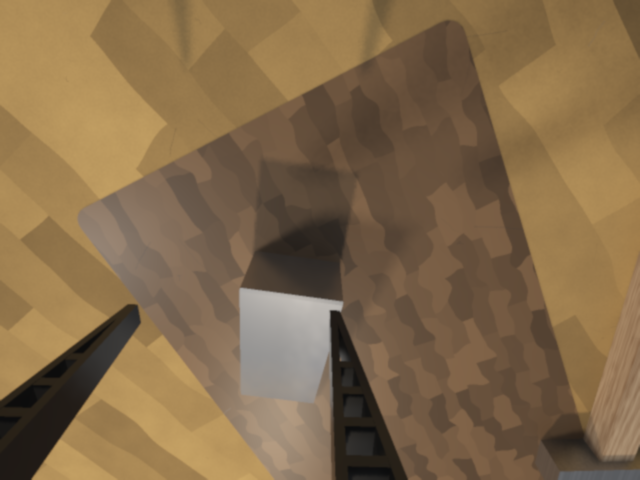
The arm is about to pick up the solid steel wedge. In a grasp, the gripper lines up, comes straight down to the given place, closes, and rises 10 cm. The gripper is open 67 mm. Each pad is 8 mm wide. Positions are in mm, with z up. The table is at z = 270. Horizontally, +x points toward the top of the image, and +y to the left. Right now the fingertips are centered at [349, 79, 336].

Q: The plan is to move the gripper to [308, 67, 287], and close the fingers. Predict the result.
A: It's held firmly, and lifts cleanly.

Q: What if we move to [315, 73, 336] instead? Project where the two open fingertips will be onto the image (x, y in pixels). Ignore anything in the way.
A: [170, 389] and [343, 394]

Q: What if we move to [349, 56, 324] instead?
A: [213, 298] and [389, 303]

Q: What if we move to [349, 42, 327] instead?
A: [249, 300] and [428, 305]

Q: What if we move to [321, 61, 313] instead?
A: [216, 338] and [369, 343]

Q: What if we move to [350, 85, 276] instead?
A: [180, 244] and [315, 248]

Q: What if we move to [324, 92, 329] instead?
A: [125, 357] and [295, 362]

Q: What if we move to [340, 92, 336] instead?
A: [109, 336] and [294, 341]
